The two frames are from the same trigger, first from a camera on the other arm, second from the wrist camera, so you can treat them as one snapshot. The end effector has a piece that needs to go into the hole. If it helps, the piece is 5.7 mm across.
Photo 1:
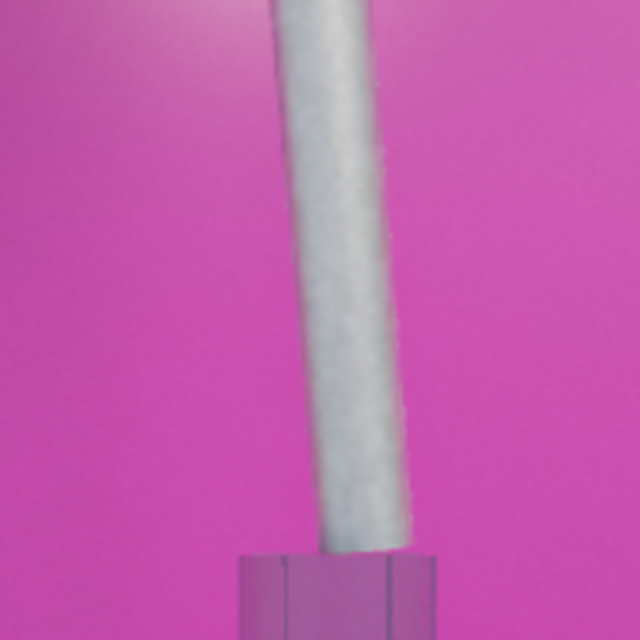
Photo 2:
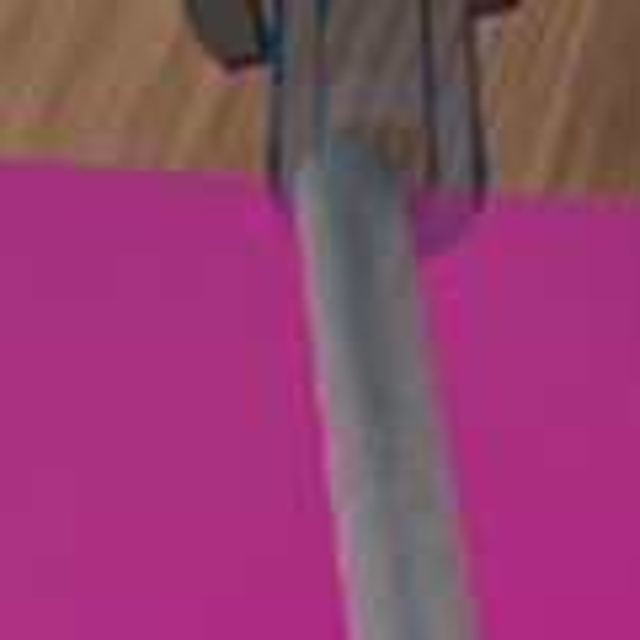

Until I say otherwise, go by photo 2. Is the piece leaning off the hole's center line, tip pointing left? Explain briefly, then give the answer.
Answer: Tip at (347, 189)
30 mm back along its center line: (395, 512)
If it were straight, that would be at (353, 560)
The difference has a component of 43.0 px right
At about 21.3 px/mm, that's 43.0 / 21.3 = 2.0 mm
Its back end leans asin(2.0 / 30) = 4° that way, so its tip points left
=> yes
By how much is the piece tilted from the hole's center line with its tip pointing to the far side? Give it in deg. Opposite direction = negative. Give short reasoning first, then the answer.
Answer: If it were straight, the piece would be seen about 33° from end-on
It's seen about 28° from end-on
Its back end leans 33 - 28 = 5° to the near side, so its tip points to the far side
=> 5
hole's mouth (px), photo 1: (337, 554)
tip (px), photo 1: (366, 547)
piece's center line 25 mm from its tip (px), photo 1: (328, 100)
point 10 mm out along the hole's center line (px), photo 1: (337, 381)
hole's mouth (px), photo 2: (377, 174)
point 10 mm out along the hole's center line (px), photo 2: (380, 287)
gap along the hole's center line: 0.4 mm
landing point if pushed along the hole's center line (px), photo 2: (347, 184)
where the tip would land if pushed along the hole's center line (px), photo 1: (366, 554)
